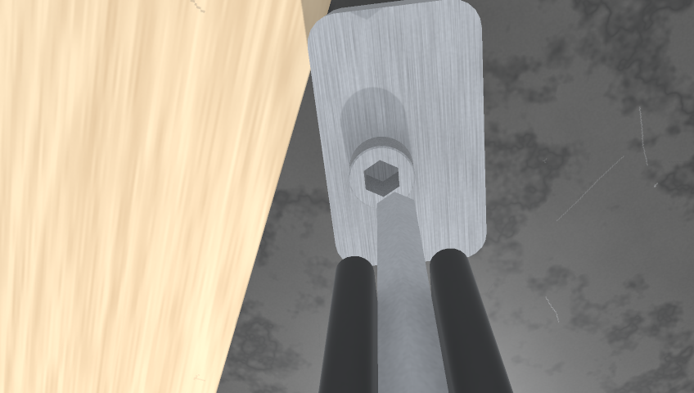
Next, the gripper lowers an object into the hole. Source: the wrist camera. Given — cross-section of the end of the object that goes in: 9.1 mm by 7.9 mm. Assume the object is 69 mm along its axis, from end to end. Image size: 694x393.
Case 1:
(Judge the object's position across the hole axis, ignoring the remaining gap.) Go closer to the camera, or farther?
Closer.
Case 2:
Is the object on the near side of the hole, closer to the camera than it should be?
No
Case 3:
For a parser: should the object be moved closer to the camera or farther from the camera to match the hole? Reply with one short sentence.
It should be moved closer to the camera.
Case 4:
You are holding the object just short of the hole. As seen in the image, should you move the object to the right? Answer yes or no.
No
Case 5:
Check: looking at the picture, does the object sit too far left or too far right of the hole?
Too far right
